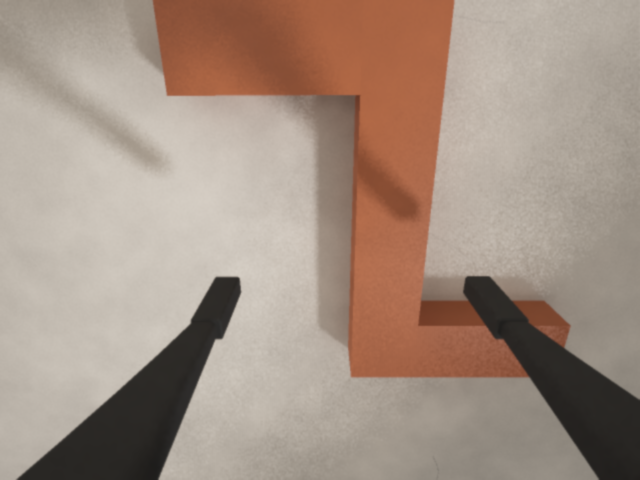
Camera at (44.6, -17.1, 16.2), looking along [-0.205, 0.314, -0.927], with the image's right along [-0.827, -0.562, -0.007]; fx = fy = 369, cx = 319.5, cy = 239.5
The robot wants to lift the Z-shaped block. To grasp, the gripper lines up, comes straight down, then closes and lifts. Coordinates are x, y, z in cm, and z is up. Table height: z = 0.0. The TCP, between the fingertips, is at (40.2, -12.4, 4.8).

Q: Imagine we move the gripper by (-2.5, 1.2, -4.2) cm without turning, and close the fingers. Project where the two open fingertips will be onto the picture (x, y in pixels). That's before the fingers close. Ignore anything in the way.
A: (291, 287) and (454, 287)

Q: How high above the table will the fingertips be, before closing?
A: 0.6 cm

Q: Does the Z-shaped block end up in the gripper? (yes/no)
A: yes

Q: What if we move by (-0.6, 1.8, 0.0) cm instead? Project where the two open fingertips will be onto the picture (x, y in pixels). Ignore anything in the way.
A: (231, 328) and (443, 327)

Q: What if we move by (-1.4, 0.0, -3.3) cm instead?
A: (283, 264) and (460, 263)

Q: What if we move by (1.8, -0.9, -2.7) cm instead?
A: (226, 214) and (420, 213)

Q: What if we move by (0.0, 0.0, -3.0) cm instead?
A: (255, 250) and (438, 249)
